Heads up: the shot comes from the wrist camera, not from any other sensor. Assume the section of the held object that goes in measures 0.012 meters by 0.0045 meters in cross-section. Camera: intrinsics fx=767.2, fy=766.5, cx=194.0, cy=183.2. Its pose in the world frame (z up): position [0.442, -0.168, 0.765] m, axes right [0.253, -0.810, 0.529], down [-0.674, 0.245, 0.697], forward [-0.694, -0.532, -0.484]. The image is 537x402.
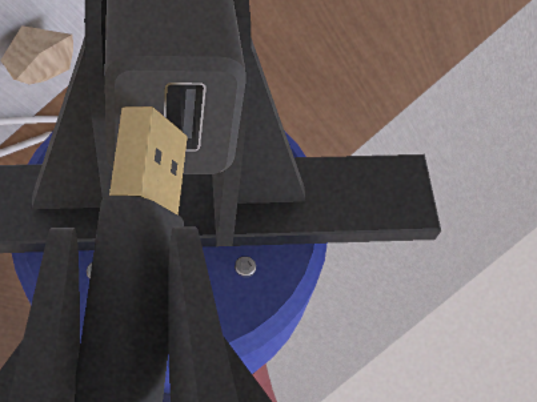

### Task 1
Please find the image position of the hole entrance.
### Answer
x=183, y=118
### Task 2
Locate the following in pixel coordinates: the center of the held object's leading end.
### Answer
x=156, y=121
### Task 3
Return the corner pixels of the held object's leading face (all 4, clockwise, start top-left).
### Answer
x=121, y=106, x=152, y=105, x=188, y=135, x=159, y=135
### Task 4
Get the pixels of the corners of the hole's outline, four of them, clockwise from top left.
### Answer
x=167, y=84, x=204, y=84, x=197, y=149, x=163, y=149
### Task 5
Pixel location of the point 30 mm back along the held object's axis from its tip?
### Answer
x=126, y=348
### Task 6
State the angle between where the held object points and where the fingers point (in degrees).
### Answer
53 degrees
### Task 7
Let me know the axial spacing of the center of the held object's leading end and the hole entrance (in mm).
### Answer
6.0 mm
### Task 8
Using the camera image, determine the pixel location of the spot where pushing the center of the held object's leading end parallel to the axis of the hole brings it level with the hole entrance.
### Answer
x=154, y=92
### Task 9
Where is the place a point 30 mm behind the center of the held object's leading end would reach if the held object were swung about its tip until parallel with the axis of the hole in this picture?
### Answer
x=164, y=308
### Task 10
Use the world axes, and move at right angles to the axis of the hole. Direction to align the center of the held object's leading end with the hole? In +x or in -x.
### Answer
-x
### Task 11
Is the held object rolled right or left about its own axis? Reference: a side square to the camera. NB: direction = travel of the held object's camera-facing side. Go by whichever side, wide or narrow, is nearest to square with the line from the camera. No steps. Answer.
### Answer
Left
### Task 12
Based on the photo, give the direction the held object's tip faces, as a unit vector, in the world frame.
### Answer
[0.52, -0.45, -0.73]
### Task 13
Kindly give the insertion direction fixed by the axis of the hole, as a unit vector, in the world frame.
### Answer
[0.00, -0.49, -0.87]
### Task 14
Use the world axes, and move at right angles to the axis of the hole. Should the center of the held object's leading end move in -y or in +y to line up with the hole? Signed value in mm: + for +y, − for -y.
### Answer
-4.4
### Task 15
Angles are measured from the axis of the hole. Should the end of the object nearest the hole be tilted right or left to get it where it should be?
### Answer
left
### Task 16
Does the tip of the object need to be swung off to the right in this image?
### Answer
No.
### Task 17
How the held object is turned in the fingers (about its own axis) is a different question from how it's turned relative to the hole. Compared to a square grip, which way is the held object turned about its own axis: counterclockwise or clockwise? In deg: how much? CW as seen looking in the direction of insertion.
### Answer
Counterclockwise, 27 degrees
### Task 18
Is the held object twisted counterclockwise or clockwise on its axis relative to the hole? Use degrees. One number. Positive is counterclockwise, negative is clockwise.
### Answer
25
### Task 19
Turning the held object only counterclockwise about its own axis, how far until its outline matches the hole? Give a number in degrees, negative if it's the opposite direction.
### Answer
-25
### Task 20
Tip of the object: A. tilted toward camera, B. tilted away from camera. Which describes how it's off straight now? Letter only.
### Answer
A
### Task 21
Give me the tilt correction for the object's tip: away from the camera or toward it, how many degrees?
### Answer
Away from the camera, 30°
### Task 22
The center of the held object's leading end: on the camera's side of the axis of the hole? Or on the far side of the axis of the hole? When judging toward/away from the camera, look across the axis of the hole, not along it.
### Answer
Camera's side
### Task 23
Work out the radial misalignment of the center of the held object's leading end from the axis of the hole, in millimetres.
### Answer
6.3 mm
